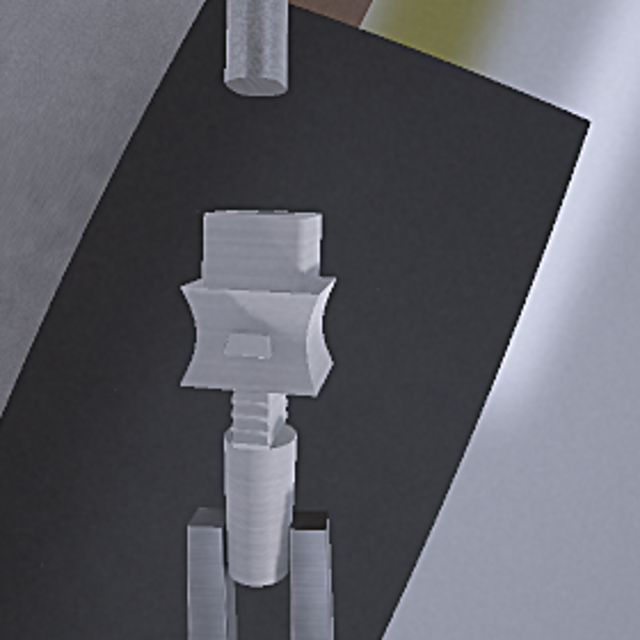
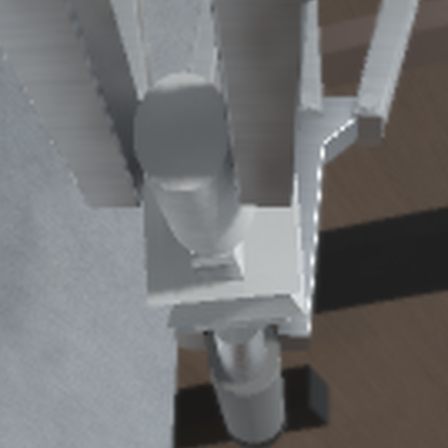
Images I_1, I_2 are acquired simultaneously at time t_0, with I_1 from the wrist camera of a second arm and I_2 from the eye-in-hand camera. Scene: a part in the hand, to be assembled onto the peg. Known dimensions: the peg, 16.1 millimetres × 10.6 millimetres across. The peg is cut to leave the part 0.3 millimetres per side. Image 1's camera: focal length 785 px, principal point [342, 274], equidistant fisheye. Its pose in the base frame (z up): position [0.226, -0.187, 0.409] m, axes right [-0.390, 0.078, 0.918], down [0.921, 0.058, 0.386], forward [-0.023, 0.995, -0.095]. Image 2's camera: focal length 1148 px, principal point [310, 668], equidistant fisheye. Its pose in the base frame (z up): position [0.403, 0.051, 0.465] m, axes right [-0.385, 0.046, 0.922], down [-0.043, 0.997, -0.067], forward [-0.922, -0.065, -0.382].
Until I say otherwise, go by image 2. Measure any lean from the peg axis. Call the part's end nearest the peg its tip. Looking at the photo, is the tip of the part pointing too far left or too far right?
It's pointing too far right.

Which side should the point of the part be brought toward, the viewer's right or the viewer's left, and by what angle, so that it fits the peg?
The viewer's left, 4°
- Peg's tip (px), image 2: [234, 308]

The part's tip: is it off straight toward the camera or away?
Away, by 5°.

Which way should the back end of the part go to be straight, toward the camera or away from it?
Away from the camera, by 5°.
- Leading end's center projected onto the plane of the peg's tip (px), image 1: [267, 86]
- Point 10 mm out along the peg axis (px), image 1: [255, 137]
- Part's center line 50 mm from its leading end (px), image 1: [260, 462]

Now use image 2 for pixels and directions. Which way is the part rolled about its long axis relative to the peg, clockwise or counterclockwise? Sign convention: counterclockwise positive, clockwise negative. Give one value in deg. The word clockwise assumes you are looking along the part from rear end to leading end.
-3

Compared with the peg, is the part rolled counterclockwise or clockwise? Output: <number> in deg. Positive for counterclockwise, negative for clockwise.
-3

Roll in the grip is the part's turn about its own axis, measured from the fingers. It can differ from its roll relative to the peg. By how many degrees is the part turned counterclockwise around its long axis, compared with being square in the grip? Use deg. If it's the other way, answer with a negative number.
5
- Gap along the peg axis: 24.9 mm
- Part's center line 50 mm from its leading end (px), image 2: [205, 186]
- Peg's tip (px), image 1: [256, 87]
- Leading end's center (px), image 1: [266, 213]
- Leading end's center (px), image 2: [238, 267]
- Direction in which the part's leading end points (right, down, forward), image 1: [0.04, -0.99, -0.11]
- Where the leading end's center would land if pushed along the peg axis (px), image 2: [245, 307]
